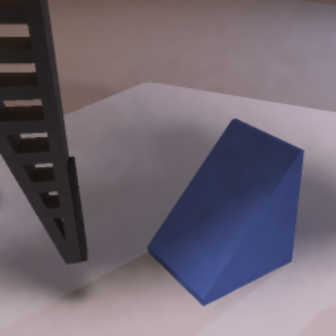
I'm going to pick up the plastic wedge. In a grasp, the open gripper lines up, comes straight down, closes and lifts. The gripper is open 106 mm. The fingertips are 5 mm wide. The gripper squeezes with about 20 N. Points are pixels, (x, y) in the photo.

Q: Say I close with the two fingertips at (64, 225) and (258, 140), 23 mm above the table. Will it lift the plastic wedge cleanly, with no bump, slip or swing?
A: No
